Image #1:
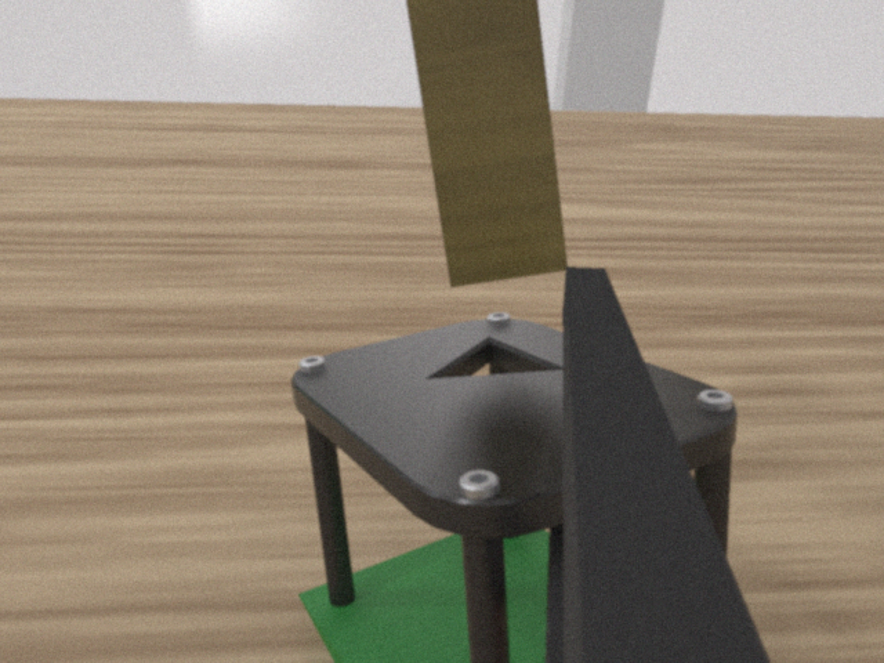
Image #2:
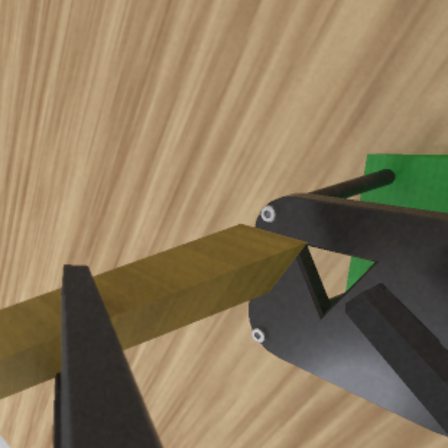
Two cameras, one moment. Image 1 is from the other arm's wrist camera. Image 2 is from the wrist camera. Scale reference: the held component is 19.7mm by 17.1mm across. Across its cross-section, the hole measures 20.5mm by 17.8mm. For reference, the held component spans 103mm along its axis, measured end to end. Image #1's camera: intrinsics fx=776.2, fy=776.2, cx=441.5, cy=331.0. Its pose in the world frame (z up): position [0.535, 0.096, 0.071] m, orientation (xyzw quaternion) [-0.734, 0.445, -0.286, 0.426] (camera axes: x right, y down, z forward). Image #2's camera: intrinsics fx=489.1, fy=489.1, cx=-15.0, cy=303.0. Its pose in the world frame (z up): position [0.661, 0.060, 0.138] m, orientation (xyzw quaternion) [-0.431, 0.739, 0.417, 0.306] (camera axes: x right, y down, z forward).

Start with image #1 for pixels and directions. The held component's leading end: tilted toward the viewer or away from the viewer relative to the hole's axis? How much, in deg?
Toward, 1°

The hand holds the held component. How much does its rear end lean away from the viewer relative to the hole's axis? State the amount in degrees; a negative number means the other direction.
1

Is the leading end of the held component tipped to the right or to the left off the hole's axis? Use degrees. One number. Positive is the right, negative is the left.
5

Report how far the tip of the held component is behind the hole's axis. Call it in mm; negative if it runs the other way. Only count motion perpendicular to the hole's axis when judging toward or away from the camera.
9.3

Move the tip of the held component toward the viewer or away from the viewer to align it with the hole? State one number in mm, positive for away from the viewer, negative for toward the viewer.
-9.3
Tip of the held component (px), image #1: (507, 271)
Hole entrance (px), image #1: (493, 360)
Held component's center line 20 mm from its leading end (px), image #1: (491, 155)
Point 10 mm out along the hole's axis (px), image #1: (490, 303)
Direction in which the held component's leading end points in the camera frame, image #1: [0.15, 0.95, 0.28]
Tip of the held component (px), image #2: (270, 253)
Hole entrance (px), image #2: (326, 274)
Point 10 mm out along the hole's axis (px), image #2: (298, 284)
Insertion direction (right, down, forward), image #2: [0.92, -0.29, 0.28]
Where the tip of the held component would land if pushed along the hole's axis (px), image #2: (307, 240)
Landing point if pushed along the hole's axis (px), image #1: (510, 342)
